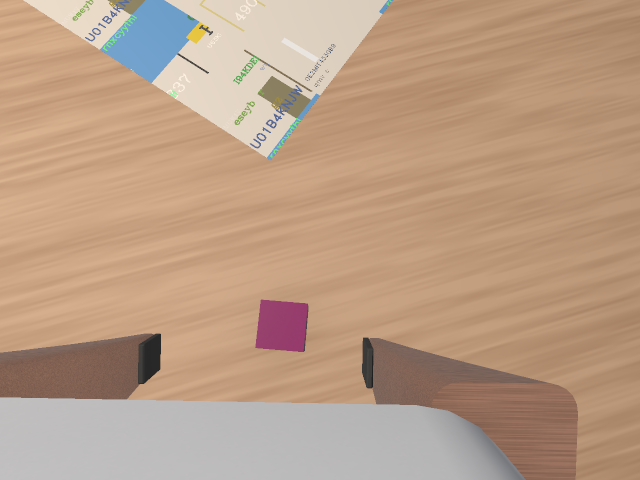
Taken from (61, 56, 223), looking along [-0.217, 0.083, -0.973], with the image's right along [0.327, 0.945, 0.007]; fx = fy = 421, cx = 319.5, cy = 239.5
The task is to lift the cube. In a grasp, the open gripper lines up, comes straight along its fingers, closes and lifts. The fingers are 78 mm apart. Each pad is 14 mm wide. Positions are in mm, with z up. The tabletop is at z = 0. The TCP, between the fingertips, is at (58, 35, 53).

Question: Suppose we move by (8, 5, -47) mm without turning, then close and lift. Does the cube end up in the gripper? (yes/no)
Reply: no
